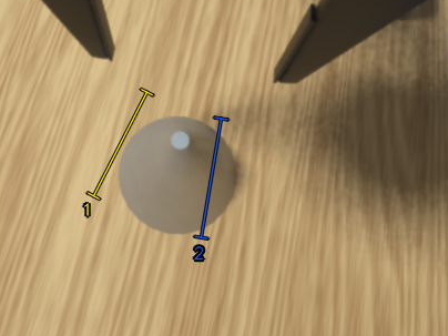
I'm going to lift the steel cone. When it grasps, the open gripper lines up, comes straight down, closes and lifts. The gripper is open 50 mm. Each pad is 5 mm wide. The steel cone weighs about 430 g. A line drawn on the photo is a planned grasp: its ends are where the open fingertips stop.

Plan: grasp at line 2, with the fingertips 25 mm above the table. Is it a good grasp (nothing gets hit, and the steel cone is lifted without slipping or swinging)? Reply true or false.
false
